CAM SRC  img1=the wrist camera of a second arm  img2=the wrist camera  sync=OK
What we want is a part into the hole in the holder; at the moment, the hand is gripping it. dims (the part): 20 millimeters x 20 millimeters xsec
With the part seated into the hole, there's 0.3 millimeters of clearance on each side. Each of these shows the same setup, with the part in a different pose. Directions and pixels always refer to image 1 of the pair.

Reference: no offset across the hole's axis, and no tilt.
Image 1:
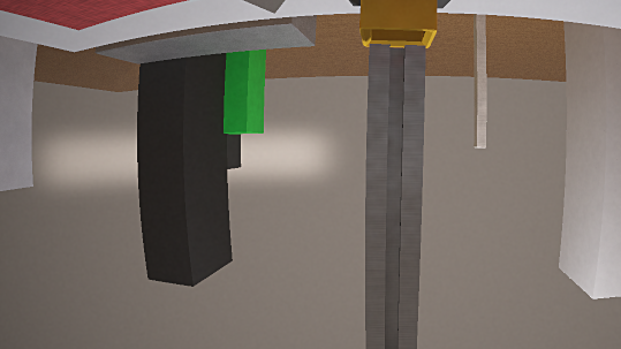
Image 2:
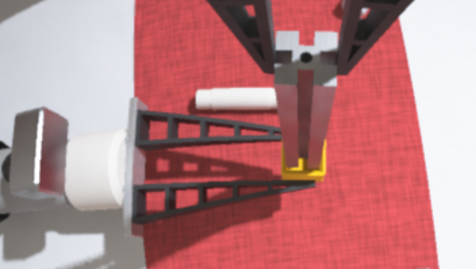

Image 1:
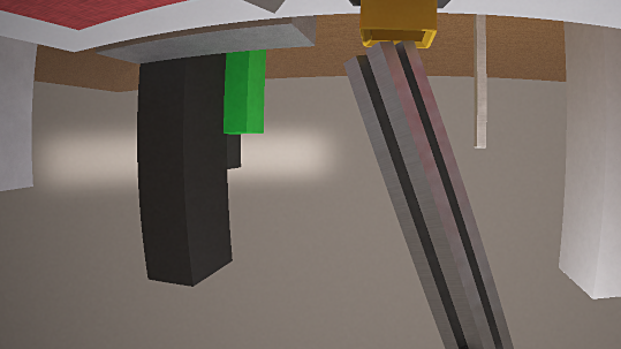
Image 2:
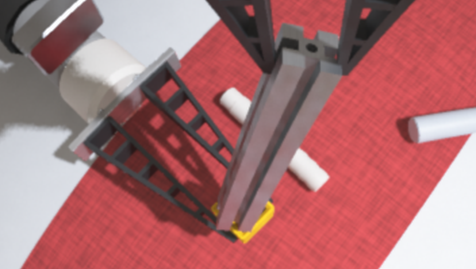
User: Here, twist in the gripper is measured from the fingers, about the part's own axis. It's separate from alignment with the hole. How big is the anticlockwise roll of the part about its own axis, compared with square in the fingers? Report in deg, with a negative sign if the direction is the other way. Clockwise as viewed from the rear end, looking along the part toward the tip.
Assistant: 3
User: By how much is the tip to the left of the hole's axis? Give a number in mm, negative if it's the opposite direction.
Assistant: 6.8
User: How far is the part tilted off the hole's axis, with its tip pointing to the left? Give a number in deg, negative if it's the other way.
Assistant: 20
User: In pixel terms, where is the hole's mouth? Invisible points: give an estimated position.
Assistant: (397, 39)

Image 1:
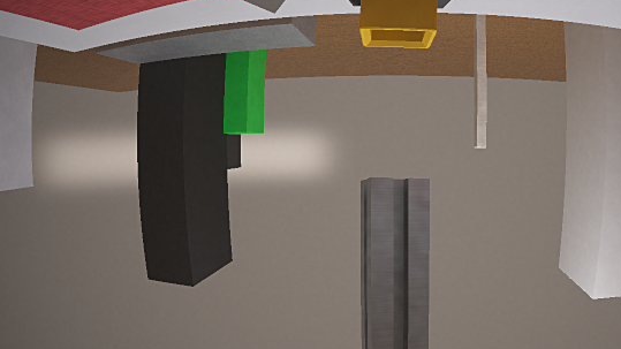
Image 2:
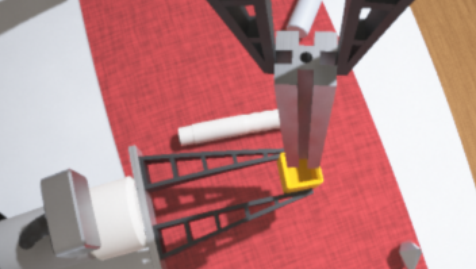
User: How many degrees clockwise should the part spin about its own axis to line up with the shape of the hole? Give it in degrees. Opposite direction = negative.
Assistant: -13
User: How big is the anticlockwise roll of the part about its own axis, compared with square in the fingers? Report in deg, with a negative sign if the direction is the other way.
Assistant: 0
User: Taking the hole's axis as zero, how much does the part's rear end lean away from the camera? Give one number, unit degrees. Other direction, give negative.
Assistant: -10
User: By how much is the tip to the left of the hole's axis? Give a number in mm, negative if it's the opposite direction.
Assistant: 0.1
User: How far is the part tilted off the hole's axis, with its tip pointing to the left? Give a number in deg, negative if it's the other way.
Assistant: 1
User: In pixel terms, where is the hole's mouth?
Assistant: (397, 39)
